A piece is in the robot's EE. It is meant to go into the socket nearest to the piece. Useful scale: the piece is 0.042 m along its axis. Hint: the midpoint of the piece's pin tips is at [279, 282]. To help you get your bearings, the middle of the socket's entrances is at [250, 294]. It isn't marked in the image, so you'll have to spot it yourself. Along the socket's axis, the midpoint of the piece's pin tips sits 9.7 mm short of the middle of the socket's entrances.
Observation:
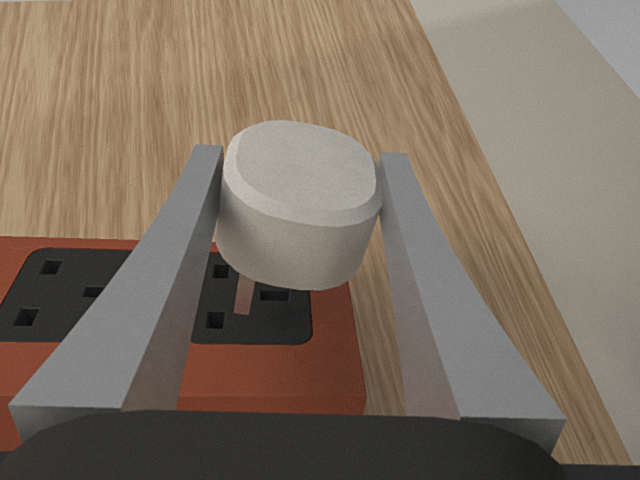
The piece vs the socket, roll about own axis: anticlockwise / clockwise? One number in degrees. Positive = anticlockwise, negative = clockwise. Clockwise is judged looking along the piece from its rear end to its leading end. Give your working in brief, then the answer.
Across its leading end, its midline runs from [239, 276] to [318, 288]
Matched to the socket, that would run from [239, 278] to [318, 286]
So it's rolled about 3° clockwise
Answer: -3

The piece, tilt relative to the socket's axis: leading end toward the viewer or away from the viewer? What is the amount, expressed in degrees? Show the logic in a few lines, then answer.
If it were straight, the piece would be seen about 50° from end-on
It's seen about 45° from end-on
Its rear end leans 50 - 45 = 5° toward the viewer, so its leading end points away from the viewer
Answer: away, 5°

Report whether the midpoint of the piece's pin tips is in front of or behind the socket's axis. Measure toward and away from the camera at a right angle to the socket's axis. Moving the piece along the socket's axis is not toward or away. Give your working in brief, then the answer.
Leading end at [279, 282], socket at [250, 294]
Gap along the axis ≈ 9.7 mm
Pushed straight in, it lands at [277, 307]
Its miss has a component of 12.7 px toward the viewer
Scale that way ≈ 2.25 px/mm
Offset = 12.7 / 2.25 = 5.6 mm
Answer: in front

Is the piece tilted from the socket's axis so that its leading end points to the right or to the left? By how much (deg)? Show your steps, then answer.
Leading end at [279, 282]
30 mm back along its center line: [298, 200]
If it were straight, that would be at [284, 192]
The difference has a component of 14.2 px to the right
At about 3.93 px/mm, that's 14.2 / 3.93 = 3.6 mm
Its rear end leans asin(3.6 / 30) = 7° that way, so its leading end points to the left
Answer: left, 7°

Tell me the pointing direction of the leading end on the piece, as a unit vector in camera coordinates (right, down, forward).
[-0.21, 0.74, 0.64]

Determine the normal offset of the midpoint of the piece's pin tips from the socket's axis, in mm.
10.0 mm
